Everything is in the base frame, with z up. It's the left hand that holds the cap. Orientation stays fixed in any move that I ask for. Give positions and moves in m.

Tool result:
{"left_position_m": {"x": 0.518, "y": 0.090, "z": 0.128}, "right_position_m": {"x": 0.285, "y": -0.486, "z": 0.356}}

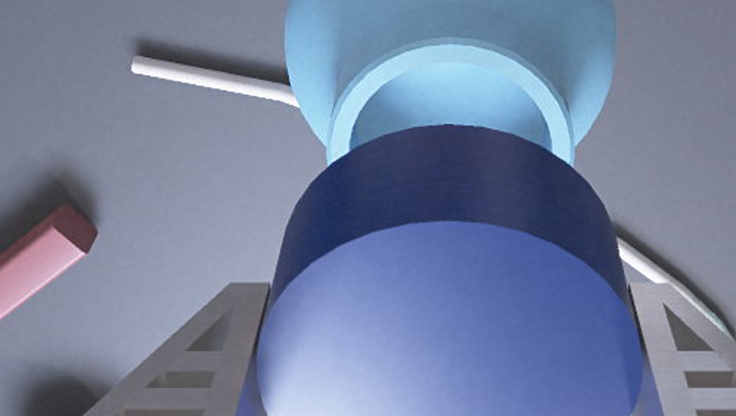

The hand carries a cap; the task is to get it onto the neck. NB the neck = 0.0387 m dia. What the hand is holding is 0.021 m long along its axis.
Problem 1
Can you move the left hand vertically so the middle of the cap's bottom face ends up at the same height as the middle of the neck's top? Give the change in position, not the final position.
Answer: {"x": 0.000, "y": 0.000, "z": -0.031}
